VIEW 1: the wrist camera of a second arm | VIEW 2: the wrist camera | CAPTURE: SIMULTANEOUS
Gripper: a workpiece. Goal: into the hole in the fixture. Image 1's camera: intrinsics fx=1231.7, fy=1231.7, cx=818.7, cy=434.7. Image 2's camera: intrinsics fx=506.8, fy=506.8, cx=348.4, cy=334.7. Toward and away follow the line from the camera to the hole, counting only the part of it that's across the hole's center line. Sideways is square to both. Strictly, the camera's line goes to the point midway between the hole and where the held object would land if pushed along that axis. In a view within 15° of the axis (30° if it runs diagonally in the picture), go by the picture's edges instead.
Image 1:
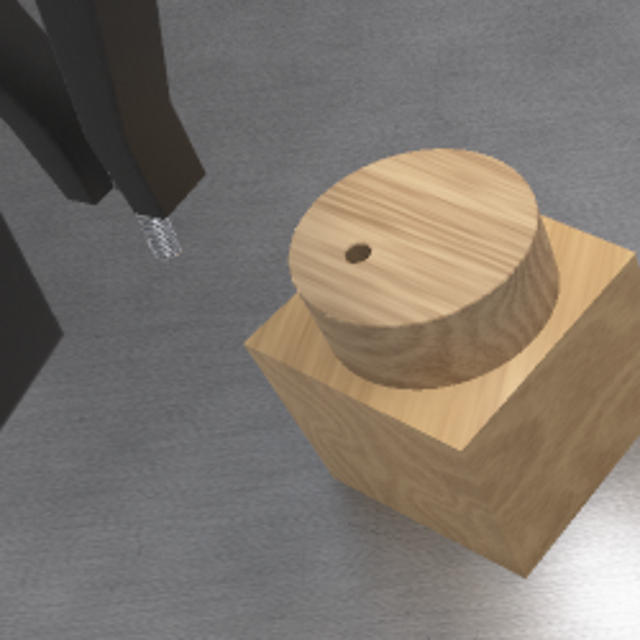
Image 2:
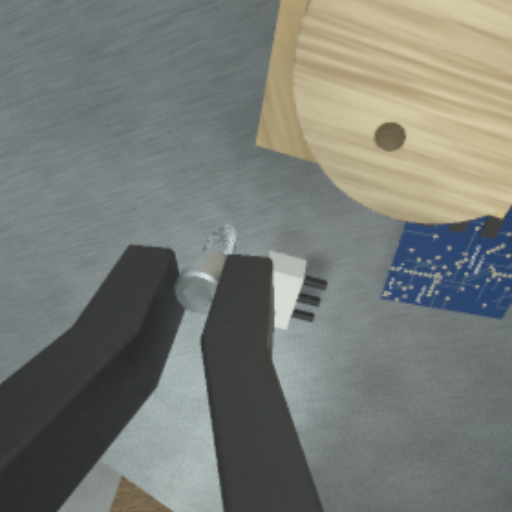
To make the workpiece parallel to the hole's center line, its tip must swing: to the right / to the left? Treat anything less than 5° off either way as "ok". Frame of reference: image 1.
Right
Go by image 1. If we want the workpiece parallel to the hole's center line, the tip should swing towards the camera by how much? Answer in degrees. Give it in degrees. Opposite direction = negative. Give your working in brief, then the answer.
Tip at (167, 252)
10 mm back along its center line: (151, 215)
If it were straight, that would be at (146, 220)
The difference has a component of 3.3 px further from the camera
At about 2.86 px/mm, that's 3.3 / 2.86 = 1.2 mm
Its back end leans asin(1.2 / 10) = 7° that way, so its tip points nearer to the camera
Answer: -7
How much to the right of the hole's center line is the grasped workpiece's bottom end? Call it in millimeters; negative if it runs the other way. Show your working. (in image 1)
Tip at (167, 252), hole at (357, 252)
Gap along the axis ≈ 11.3 mm
Pushed straight in, it lands at (191, 286)
Its miss has a component of 161.1 px to the left
Scale that way ≈ 4.46 px/mm
Offset = 161.1 / 4.46 = 36.1 mm
Answer: -36.1
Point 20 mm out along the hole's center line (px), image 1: (325, 189)
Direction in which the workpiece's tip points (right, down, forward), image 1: [-0.01, 0.72, 0.69]
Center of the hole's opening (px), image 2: (390, 138)
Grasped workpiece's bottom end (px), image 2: (225, 236)
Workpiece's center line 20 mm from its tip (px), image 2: (202, 286)
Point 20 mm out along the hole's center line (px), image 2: (391, 194)
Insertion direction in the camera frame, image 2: [0.05, -0.75, 0.65]
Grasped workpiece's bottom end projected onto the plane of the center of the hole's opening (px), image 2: (235, 205)
